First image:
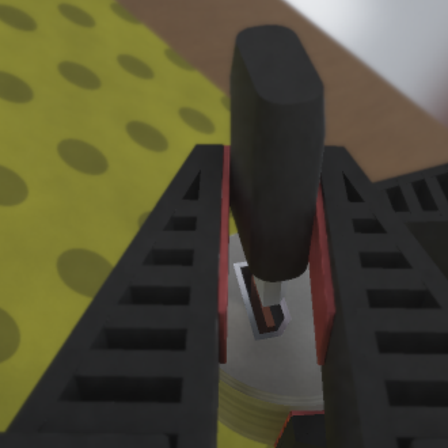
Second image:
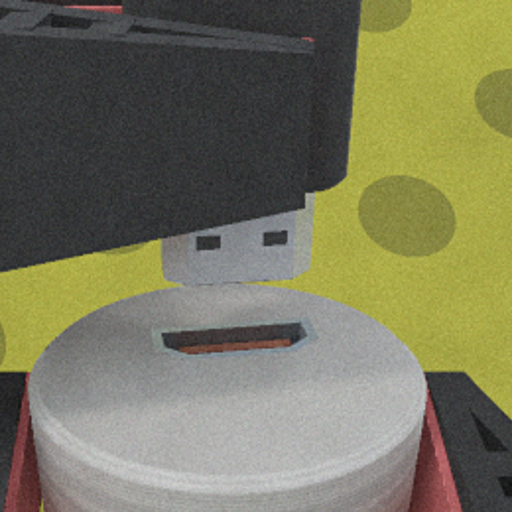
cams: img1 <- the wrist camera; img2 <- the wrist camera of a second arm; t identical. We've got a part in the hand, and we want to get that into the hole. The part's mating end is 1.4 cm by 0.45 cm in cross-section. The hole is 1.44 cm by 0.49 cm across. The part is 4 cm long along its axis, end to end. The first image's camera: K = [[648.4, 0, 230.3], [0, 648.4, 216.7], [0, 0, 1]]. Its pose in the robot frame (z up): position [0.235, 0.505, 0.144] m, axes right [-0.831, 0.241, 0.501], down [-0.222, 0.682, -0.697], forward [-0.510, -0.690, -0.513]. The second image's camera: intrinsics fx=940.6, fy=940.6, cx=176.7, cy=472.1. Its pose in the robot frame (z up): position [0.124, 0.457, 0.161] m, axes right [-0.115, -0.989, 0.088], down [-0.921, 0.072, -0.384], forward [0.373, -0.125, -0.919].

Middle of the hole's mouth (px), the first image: (263, 296)
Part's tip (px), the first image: (265, 271)
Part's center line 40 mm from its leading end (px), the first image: (277, 61)
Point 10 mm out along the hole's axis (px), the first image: (265, 259)
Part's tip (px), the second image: (236, 274)
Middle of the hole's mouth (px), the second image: (235, 339)
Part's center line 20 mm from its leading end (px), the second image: (240, 49)
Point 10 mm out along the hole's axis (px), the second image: (237, 244)
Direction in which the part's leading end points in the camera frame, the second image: [0.02, 0.81, 0.59]
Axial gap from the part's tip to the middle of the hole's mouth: 7 mm
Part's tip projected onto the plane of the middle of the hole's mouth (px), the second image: (235, 339)
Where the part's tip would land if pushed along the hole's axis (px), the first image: (263, 296)

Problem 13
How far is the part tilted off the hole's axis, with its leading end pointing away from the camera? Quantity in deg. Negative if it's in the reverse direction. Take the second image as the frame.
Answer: 0

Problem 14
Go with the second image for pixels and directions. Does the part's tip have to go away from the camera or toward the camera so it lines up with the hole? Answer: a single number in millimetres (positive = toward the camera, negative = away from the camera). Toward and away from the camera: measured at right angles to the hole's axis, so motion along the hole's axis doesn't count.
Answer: 0

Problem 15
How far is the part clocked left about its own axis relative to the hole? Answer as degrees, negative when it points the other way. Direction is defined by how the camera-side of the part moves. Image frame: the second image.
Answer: 0

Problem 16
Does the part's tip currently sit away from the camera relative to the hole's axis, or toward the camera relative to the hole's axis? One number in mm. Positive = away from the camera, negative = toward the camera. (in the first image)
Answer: 0

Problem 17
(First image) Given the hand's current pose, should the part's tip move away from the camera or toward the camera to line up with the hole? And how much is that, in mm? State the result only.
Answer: 0 mm
